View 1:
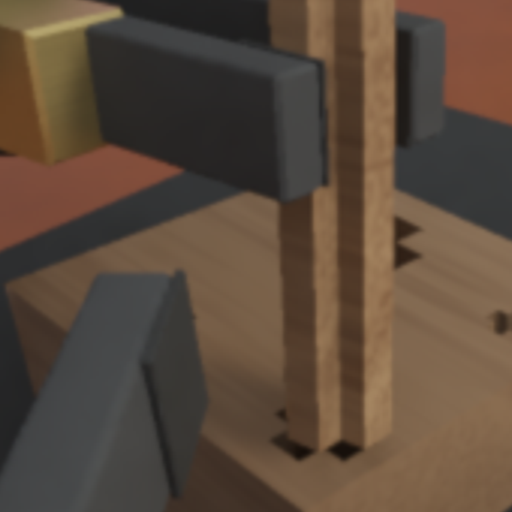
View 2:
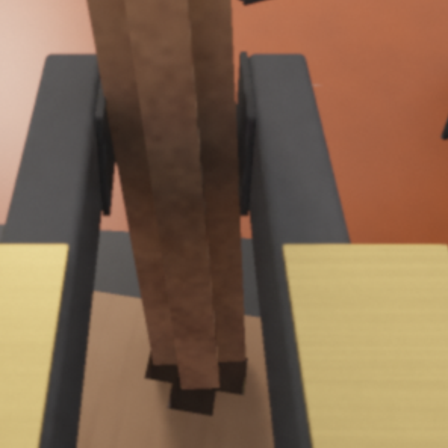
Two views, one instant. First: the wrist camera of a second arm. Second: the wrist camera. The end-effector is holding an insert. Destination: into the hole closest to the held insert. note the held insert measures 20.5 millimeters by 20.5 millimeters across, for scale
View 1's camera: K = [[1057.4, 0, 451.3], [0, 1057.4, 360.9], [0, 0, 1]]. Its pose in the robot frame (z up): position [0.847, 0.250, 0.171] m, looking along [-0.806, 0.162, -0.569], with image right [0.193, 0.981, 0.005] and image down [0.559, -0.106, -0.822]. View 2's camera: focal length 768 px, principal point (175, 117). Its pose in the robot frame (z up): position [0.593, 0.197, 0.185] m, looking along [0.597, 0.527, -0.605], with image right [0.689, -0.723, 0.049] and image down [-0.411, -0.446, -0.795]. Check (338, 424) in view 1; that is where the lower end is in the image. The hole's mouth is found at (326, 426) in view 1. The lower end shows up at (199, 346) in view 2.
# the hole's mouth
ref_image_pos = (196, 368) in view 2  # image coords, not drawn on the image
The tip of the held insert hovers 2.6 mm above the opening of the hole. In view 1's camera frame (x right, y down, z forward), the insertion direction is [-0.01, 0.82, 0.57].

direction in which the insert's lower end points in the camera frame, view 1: [-0.03, 0.89, 0.45]
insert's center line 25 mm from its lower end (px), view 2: (191, 277)
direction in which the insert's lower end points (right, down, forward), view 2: [0.08, 0.76, 0.65]
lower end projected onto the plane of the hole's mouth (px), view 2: (198, 353)
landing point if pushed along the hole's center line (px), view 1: (339, 434)
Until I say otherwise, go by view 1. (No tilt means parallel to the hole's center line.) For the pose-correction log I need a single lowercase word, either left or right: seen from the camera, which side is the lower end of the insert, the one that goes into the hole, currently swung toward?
left
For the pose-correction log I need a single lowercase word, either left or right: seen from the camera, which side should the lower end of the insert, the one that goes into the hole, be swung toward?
right
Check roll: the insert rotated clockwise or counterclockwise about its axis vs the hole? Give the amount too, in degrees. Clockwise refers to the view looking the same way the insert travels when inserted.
counterclockwise, 9°
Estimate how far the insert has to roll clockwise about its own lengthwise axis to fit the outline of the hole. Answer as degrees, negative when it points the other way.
9
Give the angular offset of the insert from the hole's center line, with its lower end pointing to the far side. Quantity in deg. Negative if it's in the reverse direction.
-8
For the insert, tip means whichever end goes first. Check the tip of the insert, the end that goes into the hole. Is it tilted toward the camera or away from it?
Toward the camera
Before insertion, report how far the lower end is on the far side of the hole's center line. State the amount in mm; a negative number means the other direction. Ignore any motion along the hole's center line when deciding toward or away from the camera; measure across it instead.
-3
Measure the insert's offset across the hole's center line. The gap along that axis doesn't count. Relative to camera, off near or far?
Near
